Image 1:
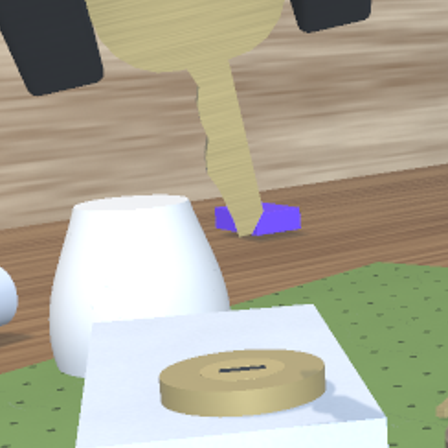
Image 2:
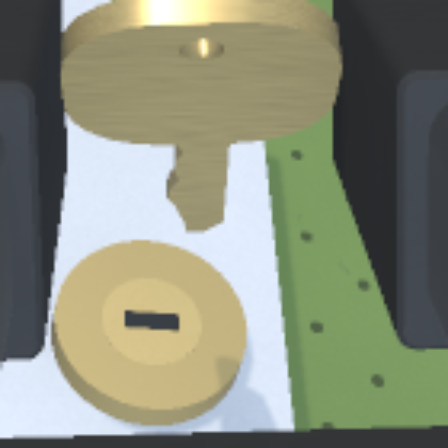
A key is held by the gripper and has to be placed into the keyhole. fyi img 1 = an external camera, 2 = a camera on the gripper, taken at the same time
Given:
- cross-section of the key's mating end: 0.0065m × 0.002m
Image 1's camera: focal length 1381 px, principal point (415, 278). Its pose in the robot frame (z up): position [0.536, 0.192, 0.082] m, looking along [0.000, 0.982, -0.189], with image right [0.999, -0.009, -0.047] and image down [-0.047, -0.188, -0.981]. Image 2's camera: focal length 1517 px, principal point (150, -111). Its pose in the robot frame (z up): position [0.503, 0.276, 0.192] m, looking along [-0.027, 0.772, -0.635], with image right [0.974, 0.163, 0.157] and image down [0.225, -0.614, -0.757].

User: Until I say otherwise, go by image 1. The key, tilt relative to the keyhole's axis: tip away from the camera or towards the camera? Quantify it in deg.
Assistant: Away, 17.6°

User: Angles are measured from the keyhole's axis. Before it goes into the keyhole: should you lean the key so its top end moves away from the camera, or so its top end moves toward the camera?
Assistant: away

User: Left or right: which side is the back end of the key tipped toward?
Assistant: Left

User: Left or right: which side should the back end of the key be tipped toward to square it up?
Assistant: Right
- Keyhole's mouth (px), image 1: (242, 369)
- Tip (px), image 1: (244, 232)
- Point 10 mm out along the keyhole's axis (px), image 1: (237, 302)
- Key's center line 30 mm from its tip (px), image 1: (197, 34)
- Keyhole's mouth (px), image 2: (151, 320)
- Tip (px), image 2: (194, 223)
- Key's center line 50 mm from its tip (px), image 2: (201, 19)
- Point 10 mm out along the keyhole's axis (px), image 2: (164, 272)
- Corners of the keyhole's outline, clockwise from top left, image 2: (124, 310), (178, 314), (179, 331), (124, 327)
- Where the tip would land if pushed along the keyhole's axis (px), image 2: (165, 324)
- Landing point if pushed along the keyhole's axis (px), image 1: (254, 368)
